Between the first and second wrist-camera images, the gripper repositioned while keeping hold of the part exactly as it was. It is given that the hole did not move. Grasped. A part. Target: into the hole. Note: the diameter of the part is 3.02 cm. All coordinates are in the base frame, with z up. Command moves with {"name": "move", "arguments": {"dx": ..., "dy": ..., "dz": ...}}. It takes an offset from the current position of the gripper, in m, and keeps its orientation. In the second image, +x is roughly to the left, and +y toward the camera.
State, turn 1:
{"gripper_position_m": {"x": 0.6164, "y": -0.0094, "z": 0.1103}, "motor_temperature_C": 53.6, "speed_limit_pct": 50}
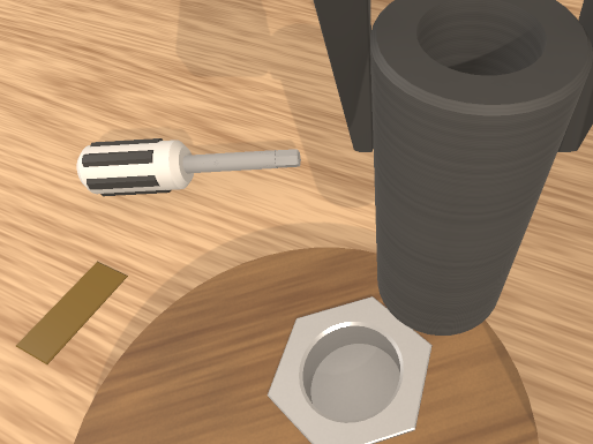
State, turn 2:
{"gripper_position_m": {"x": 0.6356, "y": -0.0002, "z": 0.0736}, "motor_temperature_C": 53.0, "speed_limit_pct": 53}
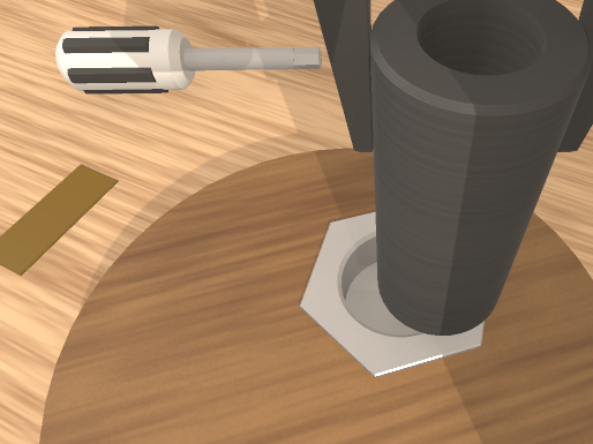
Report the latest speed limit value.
53%
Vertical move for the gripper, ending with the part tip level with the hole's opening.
{"name": "move", "arguments": {"dx": 0.0000, "dy": 0.0000, "dz": -0.0063}}
